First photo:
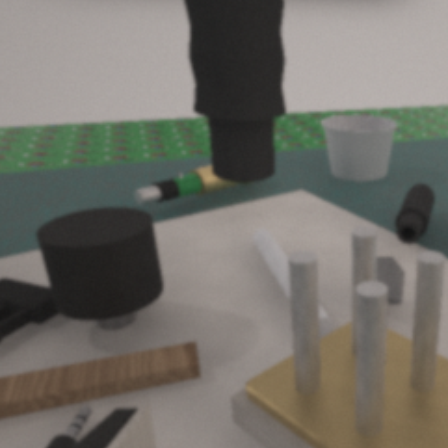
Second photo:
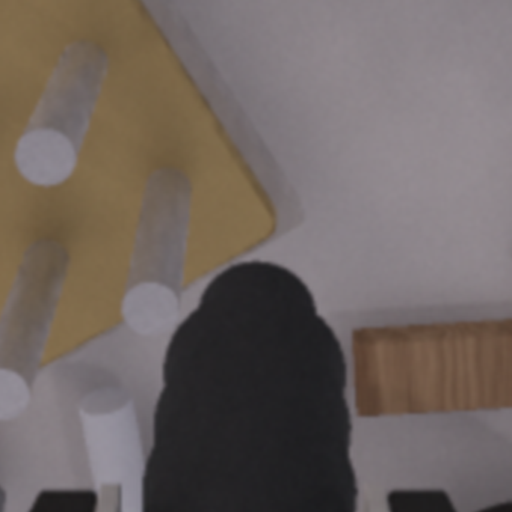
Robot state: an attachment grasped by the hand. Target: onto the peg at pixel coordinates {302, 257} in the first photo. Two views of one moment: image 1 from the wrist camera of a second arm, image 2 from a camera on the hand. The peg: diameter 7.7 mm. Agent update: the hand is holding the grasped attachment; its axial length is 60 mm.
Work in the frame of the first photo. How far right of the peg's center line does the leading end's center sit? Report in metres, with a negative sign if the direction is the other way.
-0.0124
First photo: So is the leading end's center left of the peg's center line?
yes
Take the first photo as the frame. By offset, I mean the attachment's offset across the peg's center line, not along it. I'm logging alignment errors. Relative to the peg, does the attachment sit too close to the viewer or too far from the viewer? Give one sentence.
It sits too close to the viewer.
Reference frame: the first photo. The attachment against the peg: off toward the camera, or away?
toward the camera
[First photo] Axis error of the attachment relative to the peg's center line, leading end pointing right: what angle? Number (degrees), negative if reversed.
-2
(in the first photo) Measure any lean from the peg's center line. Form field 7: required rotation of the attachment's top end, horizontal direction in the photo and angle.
Left, 2°
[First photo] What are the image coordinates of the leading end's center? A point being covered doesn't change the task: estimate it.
[244, 173]
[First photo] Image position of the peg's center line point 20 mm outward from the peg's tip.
[299, 186]
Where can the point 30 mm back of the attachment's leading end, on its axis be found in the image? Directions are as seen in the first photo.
[236, 24]
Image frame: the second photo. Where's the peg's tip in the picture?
[150, 309]
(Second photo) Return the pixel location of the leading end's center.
[257, 315]
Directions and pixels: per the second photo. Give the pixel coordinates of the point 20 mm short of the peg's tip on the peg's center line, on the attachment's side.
[139, 385]
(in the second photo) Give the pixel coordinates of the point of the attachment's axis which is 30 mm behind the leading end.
[250, 466]
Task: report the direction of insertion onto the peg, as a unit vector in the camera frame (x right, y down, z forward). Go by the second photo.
[0.00, -0.29, 0.96]
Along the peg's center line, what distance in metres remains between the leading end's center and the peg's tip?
0.0284 m
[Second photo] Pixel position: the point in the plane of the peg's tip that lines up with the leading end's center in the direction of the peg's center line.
[254, 216]
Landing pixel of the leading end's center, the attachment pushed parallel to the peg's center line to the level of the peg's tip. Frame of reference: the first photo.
[254, 287]
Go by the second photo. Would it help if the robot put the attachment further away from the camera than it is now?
Yes
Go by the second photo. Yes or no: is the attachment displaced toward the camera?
Yes
